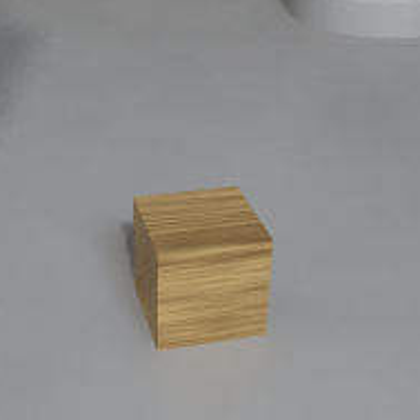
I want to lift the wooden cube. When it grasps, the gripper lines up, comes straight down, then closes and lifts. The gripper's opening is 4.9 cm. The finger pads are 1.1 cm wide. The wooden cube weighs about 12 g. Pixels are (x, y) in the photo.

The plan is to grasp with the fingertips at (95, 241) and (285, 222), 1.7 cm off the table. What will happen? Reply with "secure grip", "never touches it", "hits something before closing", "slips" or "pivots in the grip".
secure grip
